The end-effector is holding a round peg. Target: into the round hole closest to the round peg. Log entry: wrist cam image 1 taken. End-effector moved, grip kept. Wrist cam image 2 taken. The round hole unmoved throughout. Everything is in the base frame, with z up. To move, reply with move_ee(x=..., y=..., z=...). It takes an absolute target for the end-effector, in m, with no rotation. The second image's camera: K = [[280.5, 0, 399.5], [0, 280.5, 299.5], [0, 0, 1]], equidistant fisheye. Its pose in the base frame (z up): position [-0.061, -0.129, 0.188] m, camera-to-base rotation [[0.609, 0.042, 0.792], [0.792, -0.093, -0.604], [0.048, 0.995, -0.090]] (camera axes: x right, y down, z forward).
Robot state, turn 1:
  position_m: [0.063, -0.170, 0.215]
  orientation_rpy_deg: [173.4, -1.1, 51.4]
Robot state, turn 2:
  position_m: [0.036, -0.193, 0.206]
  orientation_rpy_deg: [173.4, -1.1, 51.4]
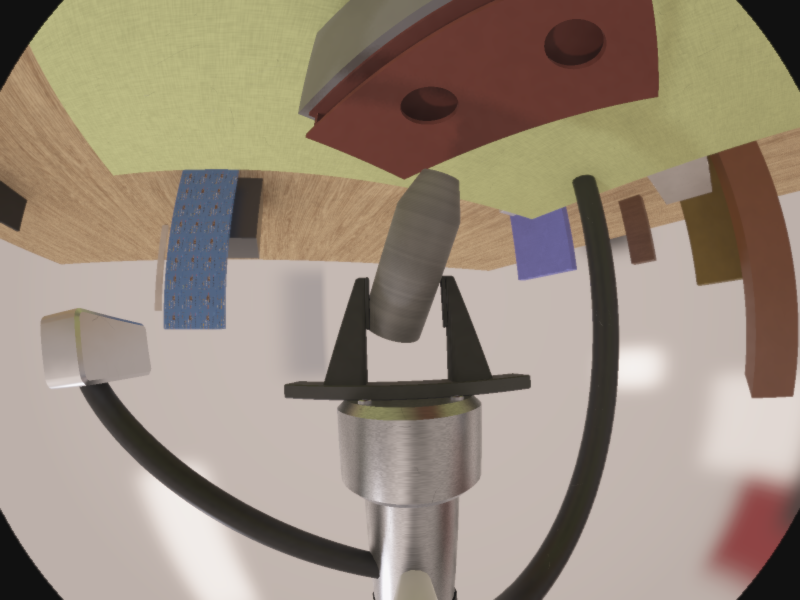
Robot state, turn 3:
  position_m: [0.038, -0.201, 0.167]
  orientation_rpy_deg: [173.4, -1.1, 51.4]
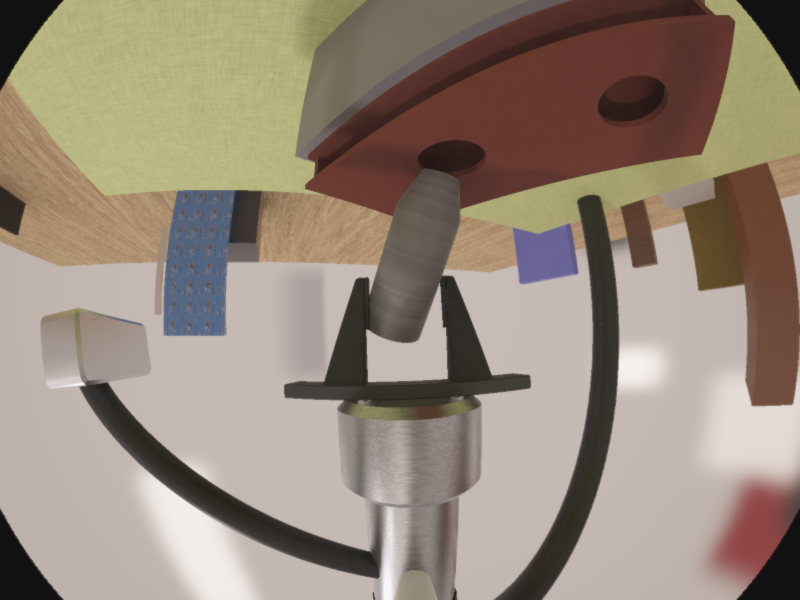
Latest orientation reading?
[173.4, -1.1, 51.4]
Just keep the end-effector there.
move_ee(x=0.038, y=-0.201, z=0.167)
